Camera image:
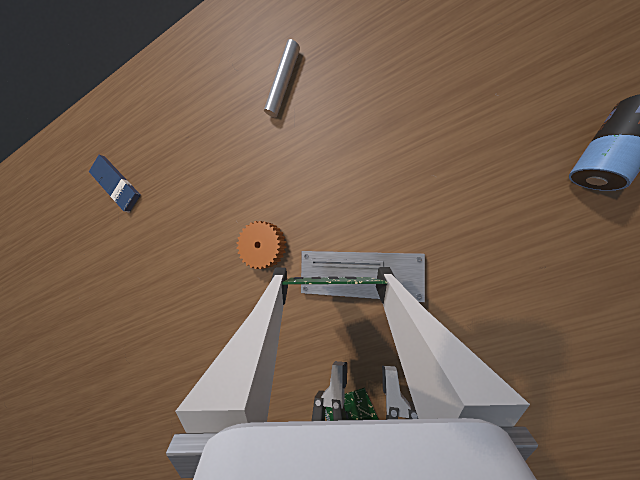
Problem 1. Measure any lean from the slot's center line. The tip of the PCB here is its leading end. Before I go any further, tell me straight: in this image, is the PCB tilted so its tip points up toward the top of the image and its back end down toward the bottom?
No

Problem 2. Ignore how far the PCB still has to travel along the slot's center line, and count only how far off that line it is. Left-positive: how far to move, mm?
-8.2 mm

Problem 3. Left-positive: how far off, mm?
8.2 mm

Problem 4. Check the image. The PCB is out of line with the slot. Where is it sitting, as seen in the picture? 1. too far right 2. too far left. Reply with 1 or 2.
2

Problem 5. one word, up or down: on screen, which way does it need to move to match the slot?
up

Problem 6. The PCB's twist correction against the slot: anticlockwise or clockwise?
The twist correction is clockwise.

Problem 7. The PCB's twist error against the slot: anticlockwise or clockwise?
The twist error is anticlockwise.

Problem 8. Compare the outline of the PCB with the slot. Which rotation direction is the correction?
Clockwise

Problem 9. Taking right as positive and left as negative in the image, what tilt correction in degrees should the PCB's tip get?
16°
